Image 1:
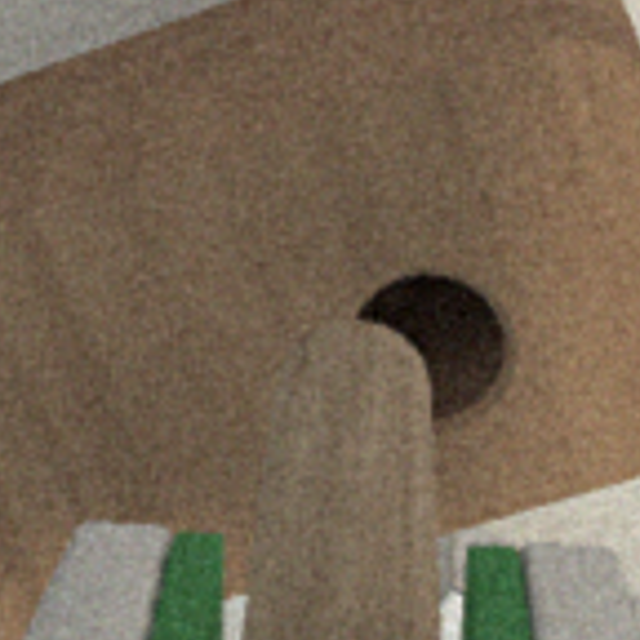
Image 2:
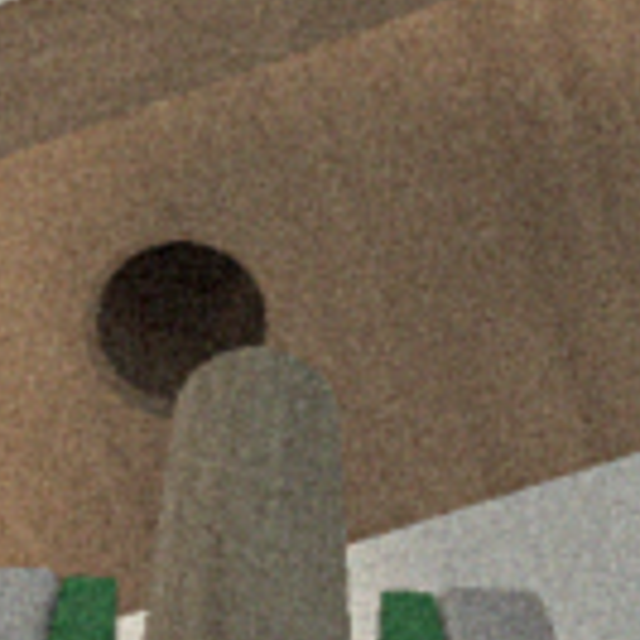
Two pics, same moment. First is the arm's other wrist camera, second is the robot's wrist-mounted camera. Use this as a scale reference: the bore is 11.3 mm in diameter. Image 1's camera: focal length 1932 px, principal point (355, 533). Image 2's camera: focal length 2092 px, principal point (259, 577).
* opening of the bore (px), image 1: (426, 352)
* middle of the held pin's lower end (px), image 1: (352, 393)
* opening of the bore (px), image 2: (182, 327)
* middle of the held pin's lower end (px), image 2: (256, 426)
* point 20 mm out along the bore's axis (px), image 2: (173, 449)
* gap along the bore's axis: 12 mm
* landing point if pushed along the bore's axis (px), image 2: (255, 354)
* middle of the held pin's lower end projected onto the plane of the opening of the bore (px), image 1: (359, 327)
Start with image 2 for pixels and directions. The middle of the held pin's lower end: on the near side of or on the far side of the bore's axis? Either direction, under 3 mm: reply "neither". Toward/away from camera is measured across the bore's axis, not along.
neither
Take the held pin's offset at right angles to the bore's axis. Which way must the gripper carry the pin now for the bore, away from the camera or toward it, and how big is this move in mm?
Toward the camera, 2 mm.
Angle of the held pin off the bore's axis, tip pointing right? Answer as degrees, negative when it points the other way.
1
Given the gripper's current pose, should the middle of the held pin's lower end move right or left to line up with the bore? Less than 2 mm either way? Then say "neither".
left
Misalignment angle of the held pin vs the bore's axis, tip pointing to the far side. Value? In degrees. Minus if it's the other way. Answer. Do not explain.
0
